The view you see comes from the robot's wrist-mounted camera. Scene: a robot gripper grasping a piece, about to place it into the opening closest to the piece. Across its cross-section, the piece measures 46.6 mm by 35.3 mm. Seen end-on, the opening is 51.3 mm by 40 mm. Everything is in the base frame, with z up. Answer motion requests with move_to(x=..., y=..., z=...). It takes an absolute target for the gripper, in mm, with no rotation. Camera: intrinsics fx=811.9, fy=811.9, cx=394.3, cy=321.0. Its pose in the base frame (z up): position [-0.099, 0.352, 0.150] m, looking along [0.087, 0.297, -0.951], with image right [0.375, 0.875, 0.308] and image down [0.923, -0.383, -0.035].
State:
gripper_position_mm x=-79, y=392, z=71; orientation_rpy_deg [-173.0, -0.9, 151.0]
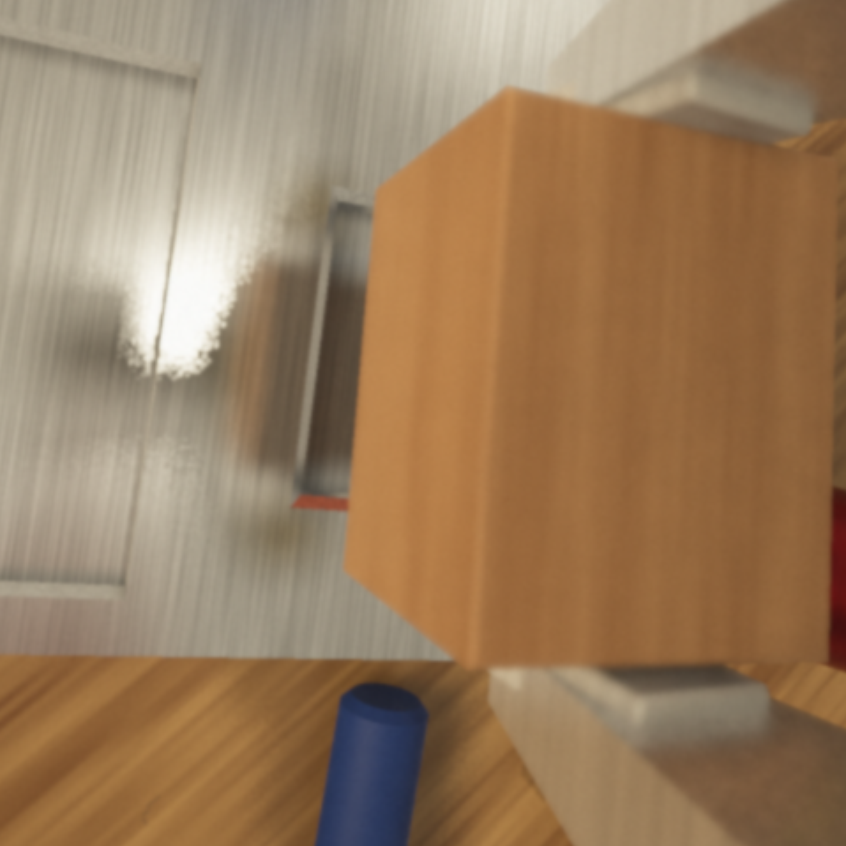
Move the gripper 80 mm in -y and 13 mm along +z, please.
move_to(x=-79, y=312, z=84)
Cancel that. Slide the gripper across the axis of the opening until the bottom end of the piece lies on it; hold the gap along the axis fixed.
move_to(x=-79, y=399, z=71)
